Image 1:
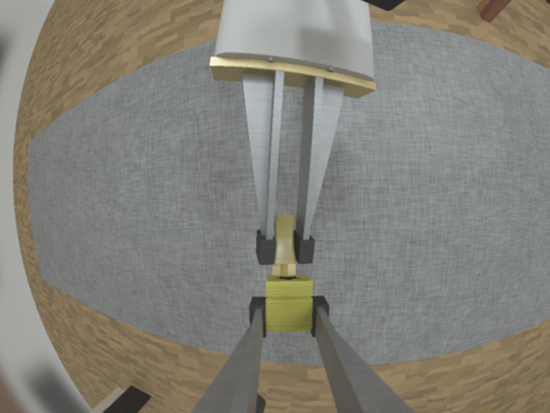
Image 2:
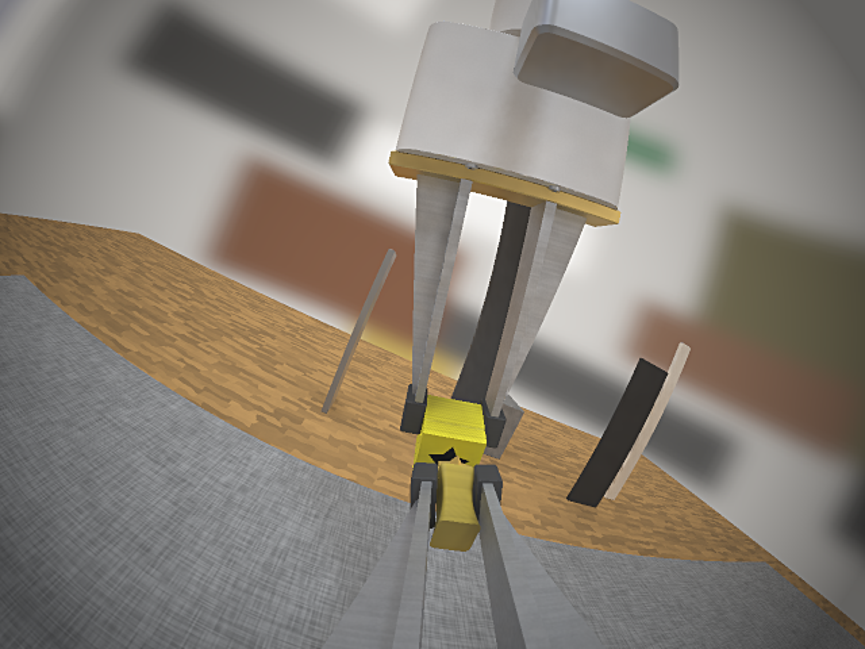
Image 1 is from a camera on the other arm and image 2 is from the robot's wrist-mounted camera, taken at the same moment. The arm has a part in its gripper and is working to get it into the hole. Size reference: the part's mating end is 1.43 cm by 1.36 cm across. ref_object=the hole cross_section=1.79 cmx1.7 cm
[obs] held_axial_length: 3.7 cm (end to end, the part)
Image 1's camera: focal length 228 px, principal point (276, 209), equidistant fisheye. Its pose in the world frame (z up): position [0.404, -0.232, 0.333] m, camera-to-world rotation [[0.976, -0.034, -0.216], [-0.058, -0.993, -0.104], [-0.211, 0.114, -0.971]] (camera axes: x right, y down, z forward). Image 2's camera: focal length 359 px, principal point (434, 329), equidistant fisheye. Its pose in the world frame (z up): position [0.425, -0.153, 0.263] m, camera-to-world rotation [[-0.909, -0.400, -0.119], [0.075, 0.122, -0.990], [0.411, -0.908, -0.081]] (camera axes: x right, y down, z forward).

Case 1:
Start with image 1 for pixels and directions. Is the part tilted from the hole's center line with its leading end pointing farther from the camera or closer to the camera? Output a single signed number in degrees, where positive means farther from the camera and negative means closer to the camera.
0

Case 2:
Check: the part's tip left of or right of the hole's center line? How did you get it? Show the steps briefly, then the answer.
Leading end at (283, 275), hole at (288, 278)
Gap along the axis ≈ 1.9 mm
Pushed straight in, it lands at (283, 278)
Its miss has a component of 4.4 px left
Scale that way ≈ 1.6 px/mm
Offset = 4.4 / 1.6 = 2.8 mm
=> left
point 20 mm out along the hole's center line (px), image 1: (288, 246)
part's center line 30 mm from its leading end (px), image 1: (283, 227)
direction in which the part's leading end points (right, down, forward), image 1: [0.00, 0.99, -0.16]
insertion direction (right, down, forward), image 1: [0.00, 0.99, -0.16]
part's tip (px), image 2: (453, 467)
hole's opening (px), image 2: (447, 462)
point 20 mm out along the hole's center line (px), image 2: (447, 497)
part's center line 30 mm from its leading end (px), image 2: (454, 522)
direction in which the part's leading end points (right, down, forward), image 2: [0.04, -0.36, 0.93]
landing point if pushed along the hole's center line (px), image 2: (453, 464)
